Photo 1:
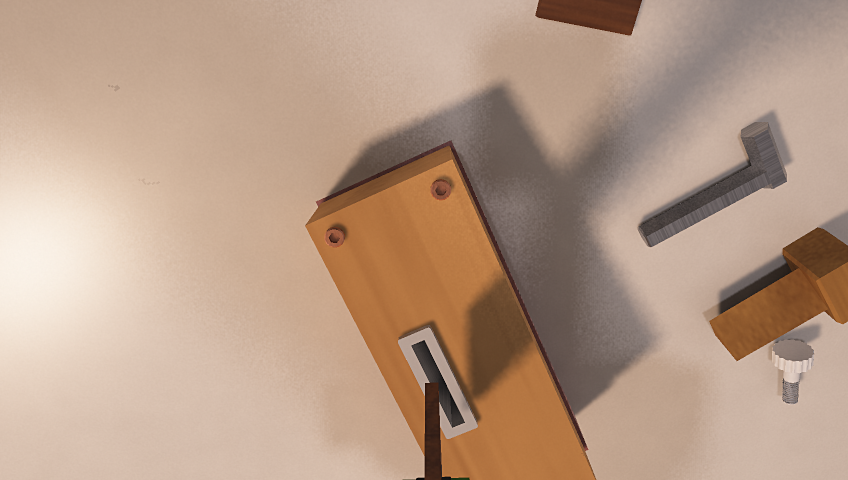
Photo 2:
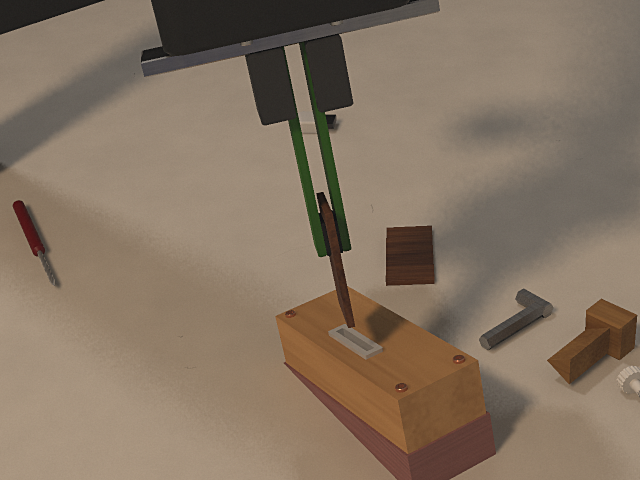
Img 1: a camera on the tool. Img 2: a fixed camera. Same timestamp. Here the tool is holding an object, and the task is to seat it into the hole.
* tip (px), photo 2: (346, 314)
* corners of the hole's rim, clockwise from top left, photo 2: (335, 331), (343, 327), (374, 347), (366, 351)
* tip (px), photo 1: (433, 429)
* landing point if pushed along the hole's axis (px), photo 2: (353, 344)
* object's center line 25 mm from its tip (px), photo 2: (336, 261)
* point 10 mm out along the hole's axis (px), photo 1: (439, 403)
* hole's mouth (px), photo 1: (438, 384)
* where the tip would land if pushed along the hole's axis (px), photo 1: (433, 399)
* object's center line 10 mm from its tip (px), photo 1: (434, 453)
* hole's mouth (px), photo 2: (354, 339)
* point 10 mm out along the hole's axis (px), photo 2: (350, 319)
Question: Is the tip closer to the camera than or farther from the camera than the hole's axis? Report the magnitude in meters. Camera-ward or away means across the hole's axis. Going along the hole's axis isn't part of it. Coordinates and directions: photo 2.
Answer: 0.004 m closer
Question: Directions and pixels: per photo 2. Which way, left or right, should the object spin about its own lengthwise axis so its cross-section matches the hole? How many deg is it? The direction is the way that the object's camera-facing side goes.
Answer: 22° right
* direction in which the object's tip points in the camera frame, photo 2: [0.19, 0.90, 0.39]
